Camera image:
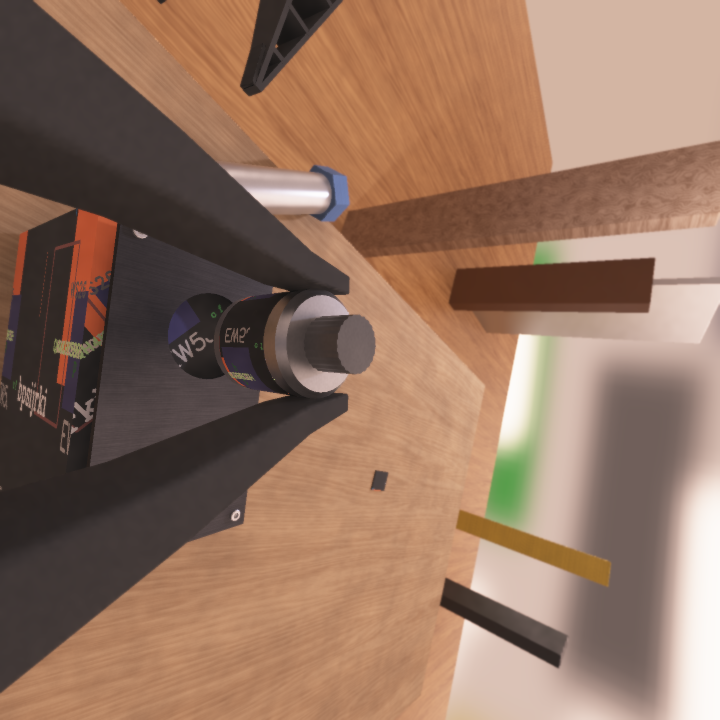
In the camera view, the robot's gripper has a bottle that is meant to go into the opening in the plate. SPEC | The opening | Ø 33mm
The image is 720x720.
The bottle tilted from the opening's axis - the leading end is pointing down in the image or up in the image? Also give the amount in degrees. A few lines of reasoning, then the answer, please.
Leading end at [253, 343]
30 mm back along its center line: [314, 343]
If it were straight, that would be at [318, 349]
The difference has a component of 5.5 px up in the image
At about 3.47 px/mm, that's 5.5 / 3.47 = 1.6 mm
Its tail end leans asin(1.6 / 30) = 3° that way, so its leading end points down in the image
Answer: 3 degrees down
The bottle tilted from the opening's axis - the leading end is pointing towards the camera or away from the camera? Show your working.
If it were straight, the bottle would be seen about 37° from end-on
It's seen about 34° from end-on
Its tail end leans 37 - 34 = 3° towards the camera, so its leading end points away from the camera
Answer: Away
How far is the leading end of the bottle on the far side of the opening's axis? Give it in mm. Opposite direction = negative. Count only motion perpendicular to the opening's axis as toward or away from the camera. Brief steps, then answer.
Leading end at [253, 343], opening at [211, 336]
Gap along the axis ≈ 26.9 mm
Pushed straight in, it lands at [209, 338]
Its miss has a component of 1.4 px towards the camera
Scale that way ≈ 2.4 px/mm
Offset = 1.4 / 2.4 = 0.6 mm
Answer: -0.6
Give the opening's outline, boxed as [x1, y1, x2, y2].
[167, 293, 247, 379]
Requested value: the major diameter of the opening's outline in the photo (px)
86
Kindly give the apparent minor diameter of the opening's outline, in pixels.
79
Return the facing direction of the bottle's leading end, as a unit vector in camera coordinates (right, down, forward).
[-0.76, -0.04, 0.65]
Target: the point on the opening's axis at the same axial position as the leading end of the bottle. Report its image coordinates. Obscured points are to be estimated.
[255, 341]
